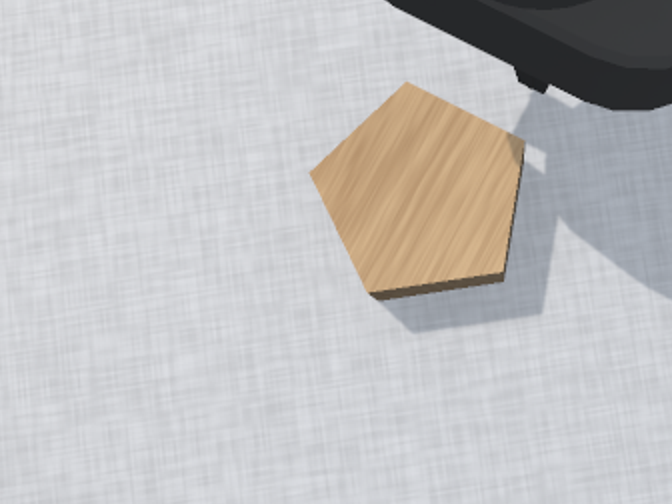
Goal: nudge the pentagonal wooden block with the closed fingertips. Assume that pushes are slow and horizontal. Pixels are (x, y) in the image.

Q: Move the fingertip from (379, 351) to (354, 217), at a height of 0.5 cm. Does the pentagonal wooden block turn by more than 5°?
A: Yes
